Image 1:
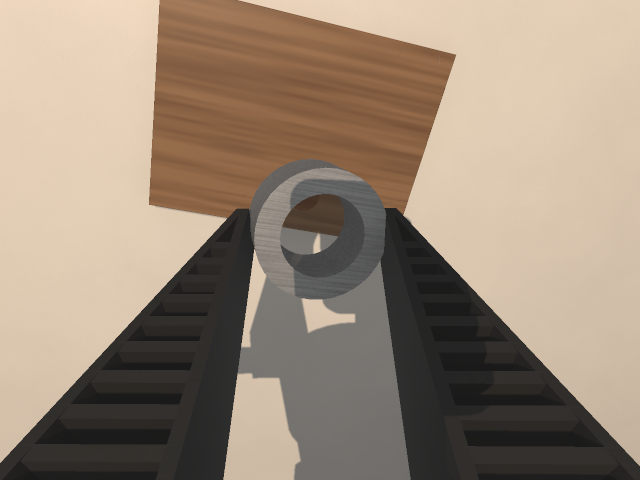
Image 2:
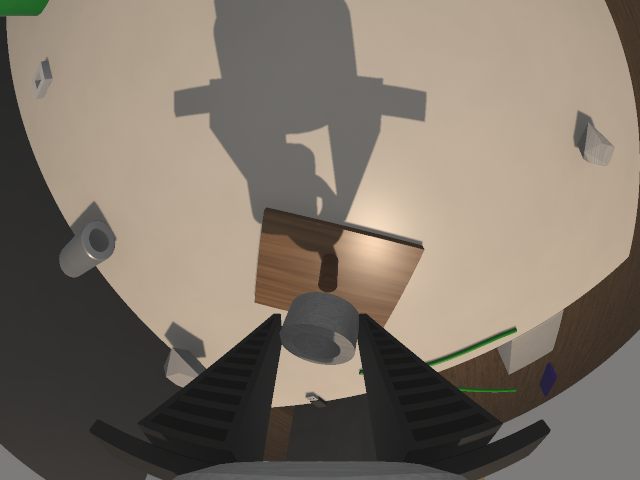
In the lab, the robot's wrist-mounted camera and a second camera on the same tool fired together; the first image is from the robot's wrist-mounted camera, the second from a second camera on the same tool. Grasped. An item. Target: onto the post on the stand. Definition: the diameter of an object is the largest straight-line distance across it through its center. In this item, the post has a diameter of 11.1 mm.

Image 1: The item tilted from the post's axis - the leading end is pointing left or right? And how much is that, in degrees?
left, 9.4°

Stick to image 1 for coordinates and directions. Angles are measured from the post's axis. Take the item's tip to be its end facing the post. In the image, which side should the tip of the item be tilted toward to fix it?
Right

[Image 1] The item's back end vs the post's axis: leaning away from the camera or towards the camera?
towards

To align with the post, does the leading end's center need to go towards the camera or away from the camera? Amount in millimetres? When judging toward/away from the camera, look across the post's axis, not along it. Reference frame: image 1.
away, 0.9 mm
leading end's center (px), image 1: [308, 219]
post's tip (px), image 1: [303, 195]
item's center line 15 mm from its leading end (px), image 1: [320, 233]
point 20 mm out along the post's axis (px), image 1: [307, 217]
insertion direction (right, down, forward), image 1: [-0.07, -0.44, 0.90]
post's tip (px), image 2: [327, 285]
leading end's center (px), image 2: [324, 315]
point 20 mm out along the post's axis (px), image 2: [325, 309]
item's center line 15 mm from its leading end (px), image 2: [317, 340]
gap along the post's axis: 23.8 mm
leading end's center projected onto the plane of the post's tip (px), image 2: [327, 286]
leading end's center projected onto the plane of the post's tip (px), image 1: [303, 193]

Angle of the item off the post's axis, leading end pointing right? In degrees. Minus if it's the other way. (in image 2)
8.0
